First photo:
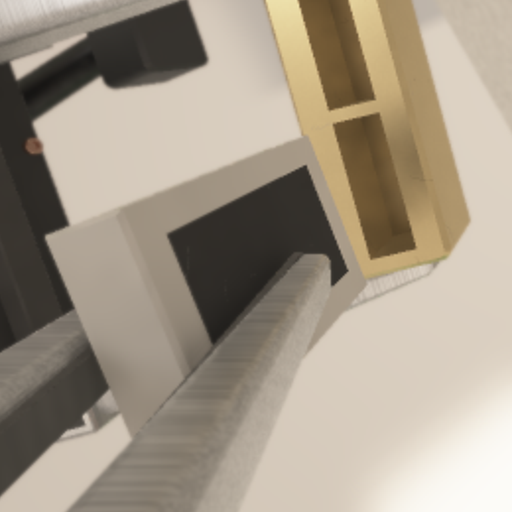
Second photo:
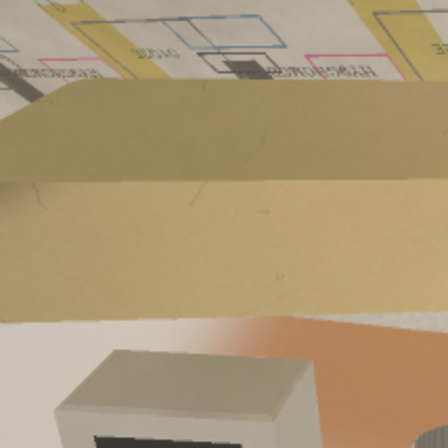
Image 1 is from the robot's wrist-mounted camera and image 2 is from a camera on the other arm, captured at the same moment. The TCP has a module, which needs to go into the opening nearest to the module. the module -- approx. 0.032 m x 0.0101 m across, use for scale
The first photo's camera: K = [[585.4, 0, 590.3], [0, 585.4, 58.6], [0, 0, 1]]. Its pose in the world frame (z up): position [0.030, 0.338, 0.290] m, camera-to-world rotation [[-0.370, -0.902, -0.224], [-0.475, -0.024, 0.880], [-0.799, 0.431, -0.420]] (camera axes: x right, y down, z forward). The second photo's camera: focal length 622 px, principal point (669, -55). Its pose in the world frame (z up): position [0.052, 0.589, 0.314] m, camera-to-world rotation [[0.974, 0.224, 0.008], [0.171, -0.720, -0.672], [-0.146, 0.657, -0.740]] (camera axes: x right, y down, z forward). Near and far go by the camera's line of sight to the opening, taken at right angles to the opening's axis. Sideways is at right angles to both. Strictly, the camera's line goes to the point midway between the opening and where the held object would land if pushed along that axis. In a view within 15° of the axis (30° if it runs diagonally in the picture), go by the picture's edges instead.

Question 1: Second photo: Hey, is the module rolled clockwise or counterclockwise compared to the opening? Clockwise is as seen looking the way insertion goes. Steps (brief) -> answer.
Across its leading end, its midline runs from (88, 375) to (289, 386)
Matched to the opening, that would run from (79, 385) to (295, 377)
So it's rolled about 6° counterclockwise
Answer: Counterclockwise
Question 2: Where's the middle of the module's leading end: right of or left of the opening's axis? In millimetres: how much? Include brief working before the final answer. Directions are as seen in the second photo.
Leading end at (189, 380), opening at (184, 250)
Gap along the axis ≈ 20.2 mm
Pushed straight in, it lands at (169, 270)
Its miss has a component of 17.7 px left
Scale that way ≈ 9.08 px/mm
Offset = 17.7 / 9.08 = 1.9 mm
Answer: Left, 1.9 mm
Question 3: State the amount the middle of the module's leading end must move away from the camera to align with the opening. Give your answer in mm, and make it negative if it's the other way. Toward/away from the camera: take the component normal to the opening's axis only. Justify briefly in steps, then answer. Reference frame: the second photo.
The second photo: leading end at (189, 380), opening at (184, 250)
The first photo: leading end at (315, 217), opening at (374, 186)
Let g be the gap along the axis, d the offset away from the second photo's camera, and s the offset to the right in the second photo
s ≈ -1.9 mm
In the second photo it looks 18.7 mm out along the axis: 0.83 g - 0.56 d - 0.01 s = 18.7
In the first photo it looks -2.1 mm across the axis (down is positive): 0.86 d - 0.51 s = -2.1
Solving: g = 20.1 mm, d = -3.6 mm
Answer: 3.6
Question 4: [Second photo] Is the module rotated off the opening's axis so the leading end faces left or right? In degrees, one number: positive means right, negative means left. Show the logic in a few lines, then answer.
Leading end at (189, 380)
10 mm back along its center line: (198, 431)
If it were straight, that would be at (198, 431)
The difference has a component of 0.0 px left
At about 8.9 px/mm, that's 0.0 / 8.9 = 0.0 mm
Its back end leans asin(0.0 / 10) = 0° that way
Answer: 0
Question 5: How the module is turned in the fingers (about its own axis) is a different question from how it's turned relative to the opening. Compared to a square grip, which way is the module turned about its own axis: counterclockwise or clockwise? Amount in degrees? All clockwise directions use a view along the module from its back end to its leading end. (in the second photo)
Counterclockwise, 21°
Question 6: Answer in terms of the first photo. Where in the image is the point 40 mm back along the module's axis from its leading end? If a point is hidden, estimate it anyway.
(165, 323)
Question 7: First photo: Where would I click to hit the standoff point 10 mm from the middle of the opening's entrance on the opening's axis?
(357, 200)
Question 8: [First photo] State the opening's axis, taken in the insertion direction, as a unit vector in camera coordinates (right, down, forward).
[0.01, -0.07, 1.00]
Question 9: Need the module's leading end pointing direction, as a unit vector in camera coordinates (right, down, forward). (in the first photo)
[0.01, -0.07, 1.00]
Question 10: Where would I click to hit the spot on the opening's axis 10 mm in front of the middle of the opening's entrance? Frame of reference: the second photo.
(193, 304)
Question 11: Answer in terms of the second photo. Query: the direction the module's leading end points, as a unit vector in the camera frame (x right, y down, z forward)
[0.05, -0.97, -0.25]
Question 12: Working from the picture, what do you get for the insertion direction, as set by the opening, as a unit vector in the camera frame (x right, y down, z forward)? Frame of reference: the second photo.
[0.05, -0.97, -0.25]
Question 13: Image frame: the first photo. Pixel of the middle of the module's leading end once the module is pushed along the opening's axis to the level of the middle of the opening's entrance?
(357, 188)
